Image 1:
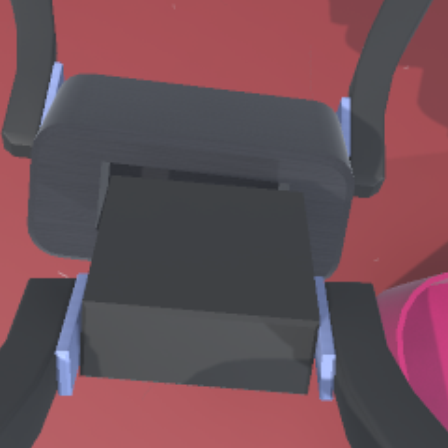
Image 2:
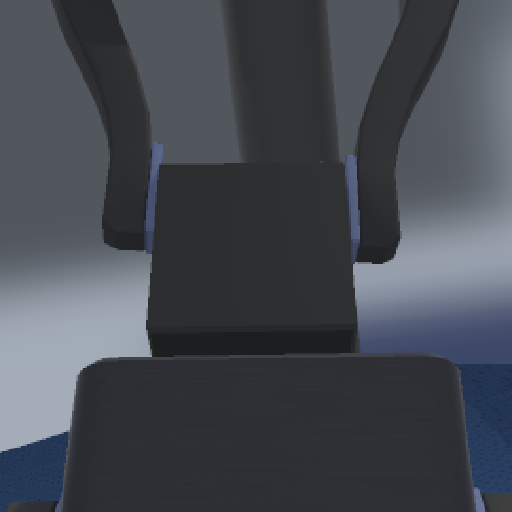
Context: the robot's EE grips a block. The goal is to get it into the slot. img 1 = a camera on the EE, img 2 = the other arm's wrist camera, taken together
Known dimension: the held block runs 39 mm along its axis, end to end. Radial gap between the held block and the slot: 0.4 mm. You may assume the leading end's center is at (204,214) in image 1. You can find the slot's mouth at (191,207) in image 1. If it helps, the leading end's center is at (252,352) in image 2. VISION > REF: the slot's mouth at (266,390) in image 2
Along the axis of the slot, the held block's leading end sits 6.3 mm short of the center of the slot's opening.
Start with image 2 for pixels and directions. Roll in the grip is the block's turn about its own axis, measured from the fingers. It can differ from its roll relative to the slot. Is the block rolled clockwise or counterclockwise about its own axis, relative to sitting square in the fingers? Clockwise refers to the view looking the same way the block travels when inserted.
clockwise
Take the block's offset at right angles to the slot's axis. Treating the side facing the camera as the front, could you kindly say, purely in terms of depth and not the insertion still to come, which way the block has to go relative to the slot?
Toward the back
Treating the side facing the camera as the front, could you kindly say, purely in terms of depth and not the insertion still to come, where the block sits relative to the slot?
In front of it
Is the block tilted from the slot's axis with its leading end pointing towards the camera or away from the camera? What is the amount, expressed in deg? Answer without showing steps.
towards, 3°
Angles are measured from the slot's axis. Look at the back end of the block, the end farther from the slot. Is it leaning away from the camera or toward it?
Away
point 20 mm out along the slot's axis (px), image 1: (186,262)
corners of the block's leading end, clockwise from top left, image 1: (115,176), (298,193), (289,250), (112,235)
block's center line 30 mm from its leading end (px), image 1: (199,315)
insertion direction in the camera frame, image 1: [0.02, -0.37, 0.93]
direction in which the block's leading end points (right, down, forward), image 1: [0.01, -0.42, 0.91]
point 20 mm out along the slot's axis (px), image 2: (267,292)
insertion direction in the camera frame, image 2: [0.01, 0.83, -0.56]
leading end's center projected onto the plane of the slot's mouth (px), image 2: (252,384)
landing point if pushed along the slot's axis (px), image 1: (205,198)
